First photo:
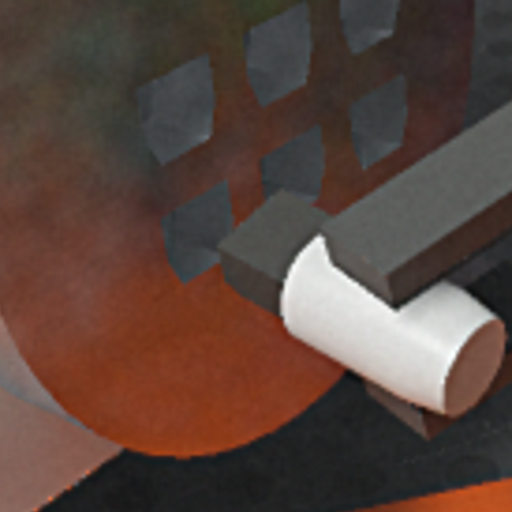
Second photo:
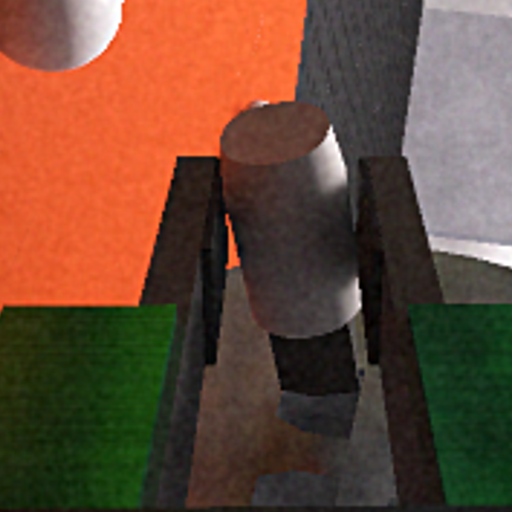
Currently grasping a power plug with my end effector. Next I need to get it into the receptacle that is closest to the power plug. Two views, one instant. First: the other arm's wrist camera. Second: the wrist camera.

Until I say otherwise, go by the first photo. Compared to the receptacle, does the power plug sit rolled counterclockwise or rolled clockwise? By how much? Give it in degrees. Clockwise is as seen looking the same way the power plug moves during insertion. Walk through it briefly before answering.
Across its leading end, its midline runs from [221, 274] to [284, 218]
Matched to the receptacle, that would run from [220, 266] to [285, 226]
So it's rolled about 12° counterclockwise
So: counterclockwise, 12°
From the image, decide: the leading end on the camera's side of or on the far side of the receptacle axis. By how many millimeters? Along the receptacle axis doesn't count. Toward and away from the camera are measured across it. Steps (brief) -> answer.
The first photo: leading end at [253, 245], receptacle at [200, 235]
The second photo: leading end at [319, 362], receptacle at [320, 397]
Let g be the gap along the axis, d the offset away from the first photo's camera, and s the offset downward in the first photo
s ≈ -1.0 mm
In the first photo it looks 6.8 mm out along the axis: 0.75 g + 0.66 d = 6.8
In the second photo it looks 4.3 mm out along the axis: 0.66 g - 0.5 d + 0.55 s = 4.3
Solving: g = 8.1 mm, d = 1.0 mm
So: far side, 1.0 mm
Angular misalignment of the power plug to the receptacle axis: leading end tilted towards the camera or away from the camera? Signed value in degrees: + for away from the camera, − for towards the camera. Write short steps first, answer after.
If it were straight, the power plug would be seen about 50° from end-on
It's seen about 56° from end-on
Its tail end leans 56 - 50 = 6° away from the camera, so its leading end points towards the camera
So: -6
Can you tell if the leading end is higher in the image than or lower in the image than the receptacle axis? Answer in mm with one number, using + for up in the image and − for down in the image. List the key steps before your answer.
Leading end at [253, 245], receptacle at [200, 235]
Gap along the axis ≈ 8.2 mm
Pushed straight in, it lands at [207, 229]
Its miss has a component of 7.7 px up in the image
Scale that way ≈ 7.89 px/mm
Offset = 7.7 / 7.89 = 1.0 mm
So: 1.0
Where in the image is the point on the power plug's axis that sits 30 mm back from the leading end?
[437, 347]
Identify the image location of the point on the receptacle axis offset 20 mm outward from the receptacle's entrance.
[316, 277]
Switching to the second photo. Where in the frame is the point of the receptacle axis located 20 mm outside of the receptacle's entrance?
[322, 287]
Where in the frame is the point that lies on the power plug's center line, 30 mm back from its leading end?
[282, 173]
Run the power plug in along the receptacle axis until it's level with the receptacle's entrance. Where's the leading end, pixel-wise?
[319, 405]
